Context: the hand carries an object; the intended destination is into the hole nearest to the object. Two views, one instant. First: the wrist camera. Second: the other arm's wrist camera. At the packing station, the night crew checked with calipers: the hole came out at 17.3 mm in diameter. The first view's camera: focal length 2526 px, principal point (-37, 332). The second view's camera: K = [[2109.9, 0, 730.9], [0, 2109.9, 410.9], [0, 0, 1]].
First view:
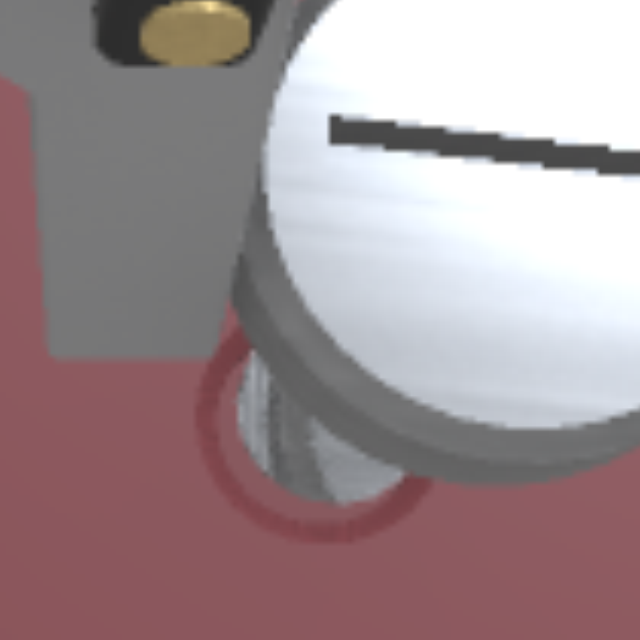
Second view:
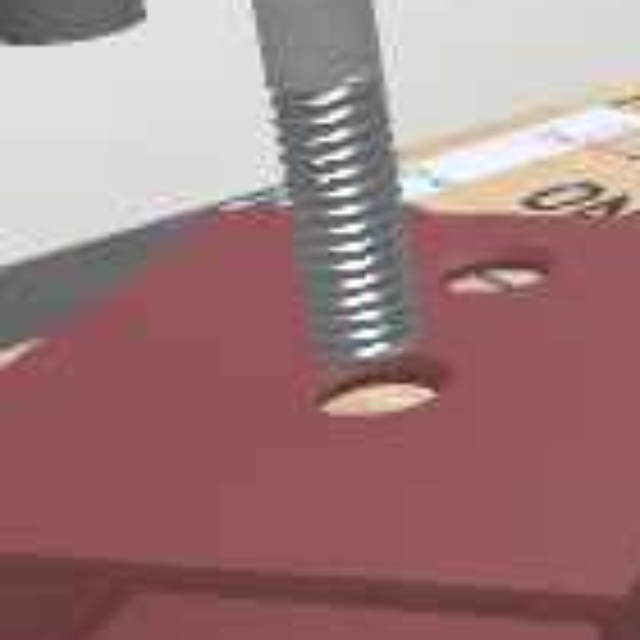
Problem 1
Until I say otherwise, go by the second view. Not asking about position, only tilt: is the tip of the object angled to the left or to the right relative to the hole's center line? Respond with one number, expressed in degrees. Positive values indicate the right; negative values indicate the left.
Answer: 1
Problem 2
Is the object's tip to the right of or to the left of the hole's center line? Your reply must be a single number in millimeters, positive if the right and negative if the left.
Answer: -0.3
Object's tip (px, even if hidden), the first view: (329, 410)
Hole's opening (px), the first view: (322, 419)
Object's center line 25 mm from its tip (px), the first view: (375, 354)
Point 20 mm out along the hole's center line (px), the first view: (360, 378)
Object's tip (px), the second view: (368, 345)
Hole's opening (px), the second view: (376, 383)
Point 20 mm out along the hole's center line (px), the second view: (357, 250)
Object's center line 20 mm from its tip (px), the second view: (346, 209)
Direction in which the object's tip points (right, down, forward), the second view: [0.08, 0.91, 0.41]
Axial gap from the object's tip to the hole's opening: 6.0 mm
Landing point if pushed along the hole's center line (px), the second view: (374, 383)
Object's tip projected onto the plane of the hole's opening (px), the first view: (319, 422)
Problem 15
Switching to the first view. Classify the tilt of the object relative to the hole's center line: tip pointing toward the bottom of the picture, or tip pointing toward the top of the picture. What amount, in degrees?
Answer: 0°
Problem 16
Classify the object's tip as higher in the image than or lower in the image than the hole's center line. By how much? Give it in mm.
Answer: 0.2 mm lower
